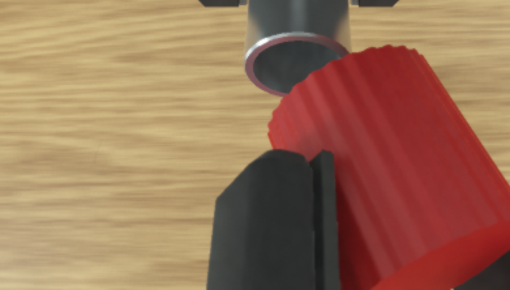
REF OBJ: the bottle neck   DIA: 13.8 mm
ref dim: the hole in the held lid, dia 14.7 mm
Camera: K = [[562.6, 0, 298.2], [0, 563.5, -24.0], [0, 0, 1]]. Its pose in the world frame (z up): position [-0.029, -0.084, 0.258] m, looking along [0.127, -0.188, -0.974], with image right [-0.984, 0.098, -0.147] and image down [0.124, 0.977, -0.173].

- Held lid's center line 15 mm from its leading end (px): (413, 226)
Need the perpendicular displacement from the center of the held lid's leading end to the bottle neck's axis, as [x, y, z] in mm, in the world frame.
[6.1, -0.2, 0.3]
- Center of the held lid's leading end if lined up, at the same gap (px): (298, 106)
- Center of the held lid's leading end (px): (349, 103)
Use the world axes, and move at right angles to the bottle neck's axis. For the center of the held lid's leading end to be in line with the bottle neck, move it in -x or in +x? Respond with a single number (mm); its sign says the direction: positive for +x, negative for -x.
+6.1
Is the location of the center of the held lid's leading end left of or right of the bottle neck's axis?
Right
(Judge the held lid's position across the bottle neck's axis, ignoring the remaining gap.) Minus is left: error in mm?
6.1 mm
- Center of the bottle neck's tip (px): (298, 69)
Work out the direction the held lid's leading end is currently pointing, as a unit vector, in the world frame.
[0.36, -0.81, -0.46]
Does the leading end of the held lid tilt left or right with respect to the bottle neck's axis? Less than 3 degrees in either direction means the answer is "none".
Left
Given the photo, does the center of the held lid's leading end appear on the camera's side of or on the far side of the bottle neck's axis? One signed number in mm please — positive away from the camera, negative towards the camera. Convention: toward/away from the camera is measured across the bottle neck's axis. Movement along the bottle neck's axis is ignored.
-0.4
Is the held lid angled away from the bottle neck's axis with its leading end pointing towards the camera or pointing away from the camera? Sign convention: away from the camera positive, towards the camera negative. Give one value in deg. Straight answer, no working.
-2
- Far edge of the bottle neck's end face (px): (300, 99)
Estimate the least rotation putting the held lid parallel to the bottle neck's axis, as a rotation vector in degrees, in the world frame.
[5, 12, -17]
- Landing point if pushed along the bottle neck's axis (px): (346, 65)
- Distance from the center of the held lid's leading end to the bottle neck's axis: 6.1 mm
